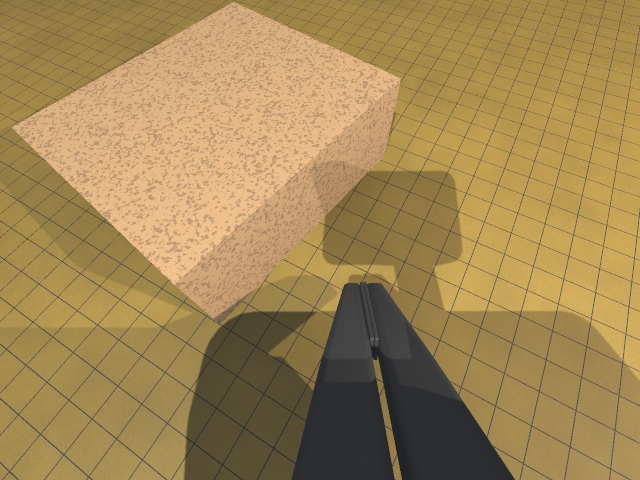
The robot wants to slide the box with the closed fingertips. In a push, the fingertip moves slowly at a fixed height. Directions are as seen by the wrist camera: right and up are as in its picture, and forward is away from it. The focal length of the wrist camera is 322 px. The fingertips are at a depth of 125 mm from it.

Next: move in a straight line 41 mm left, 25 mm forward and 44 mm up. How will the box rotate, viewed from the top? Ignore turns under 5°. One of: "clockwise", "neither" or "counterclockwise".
neither
